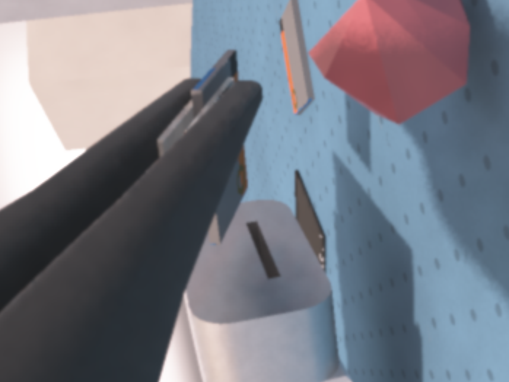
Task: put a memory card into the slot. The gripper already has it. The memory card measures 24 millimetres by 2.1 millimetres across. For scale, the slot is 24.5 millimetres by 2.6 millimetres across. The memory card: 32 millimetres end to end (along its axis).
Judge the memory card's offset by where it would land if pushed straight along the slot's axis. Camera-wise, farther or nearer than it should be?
Farther
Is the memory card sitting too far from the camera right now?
Yes
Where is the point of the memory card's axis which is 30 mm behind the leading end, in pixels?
(216, 78)
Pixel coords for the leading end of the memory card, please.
(230, 214)
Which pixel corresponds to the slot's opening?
(262, 248)
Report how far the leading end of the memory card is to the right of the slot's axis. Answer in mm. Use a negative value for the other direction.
-5.7
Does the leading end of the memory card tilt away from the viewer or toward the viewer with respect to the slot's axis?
Away
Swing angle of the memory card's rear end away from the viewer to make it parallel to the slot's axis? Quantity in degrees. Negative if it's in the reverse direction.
3
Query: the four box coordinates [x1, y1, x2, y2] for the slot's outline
[245, 220, 281, 279]
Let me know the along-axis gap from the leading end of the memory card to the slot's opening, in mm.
7.2 mm
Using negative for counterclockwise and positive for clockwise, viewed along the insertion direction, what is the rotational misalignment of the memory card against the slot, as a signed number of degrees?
+24°
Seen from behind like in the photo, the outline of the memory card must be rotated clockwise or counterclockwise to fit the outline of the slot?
counterclockwise
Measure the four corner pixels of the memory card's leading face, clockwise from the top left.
(239, 187), (248, 187), (220, 245), (210, 244)
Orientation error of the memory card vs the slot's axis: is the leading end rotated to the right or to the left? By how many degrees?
Left, 1 degree
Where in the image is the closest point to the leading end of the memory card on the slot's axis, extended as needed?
(258, 217)
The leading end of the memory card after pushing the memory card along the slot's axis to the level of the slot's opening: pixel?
(234, 244)
